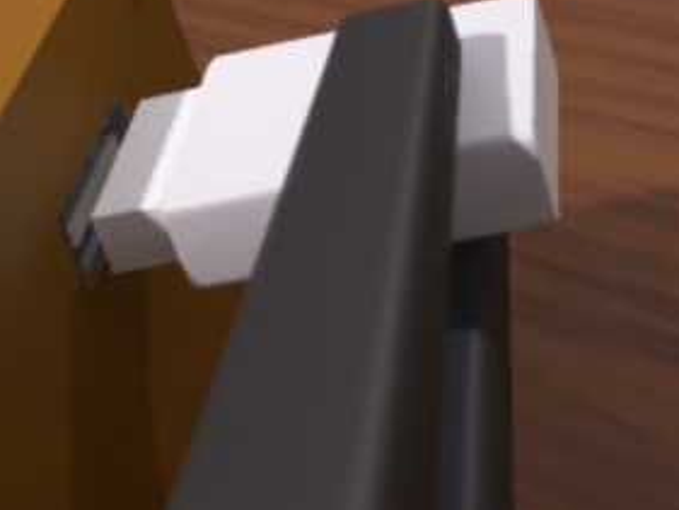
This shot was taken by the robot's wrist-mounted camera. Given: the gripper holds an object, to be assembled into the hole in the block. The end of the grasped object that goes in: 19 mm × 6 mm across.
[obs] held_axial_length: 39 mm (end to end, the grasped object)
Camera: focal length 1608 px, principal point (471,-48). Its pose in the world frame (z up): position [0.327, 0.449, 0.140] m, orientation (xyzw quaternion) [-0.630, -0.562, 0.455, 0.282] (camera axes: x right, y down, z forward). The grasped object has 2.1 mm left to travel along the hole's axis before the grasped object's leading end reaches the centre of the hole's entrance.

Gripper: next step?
It's lined up and straight, so push it straight in.

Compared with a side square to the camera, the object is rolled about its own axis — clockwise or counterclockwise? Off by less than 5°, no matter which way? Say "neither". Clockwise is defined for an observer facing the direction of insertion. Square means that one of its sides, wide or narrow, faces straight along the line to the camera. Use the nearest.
counterclockwise

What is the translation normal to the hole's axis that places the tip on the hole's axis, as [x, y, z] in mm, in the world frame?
[0.0, 0.0, 0.1]

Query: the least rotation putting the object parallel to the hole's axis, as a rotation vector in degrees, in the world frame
[0, 0, 0]

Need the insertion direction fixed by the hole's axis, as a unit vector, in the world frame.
[0.00, -1.00, 0.00]

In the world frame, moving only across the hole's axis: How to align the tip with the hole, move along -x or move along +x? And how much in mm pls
0 mm
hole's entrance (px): (104,185)
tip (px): (126,183)
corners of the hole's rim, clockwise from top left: (118,97), (142,154), (90,283), (61,221)
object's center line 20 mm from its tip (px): (336,140)
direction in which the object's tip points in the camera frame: [-0.97, 0.21, 0.15]
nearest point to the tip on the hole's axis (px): (125,181)
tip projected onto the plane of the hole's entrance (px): (105,187)
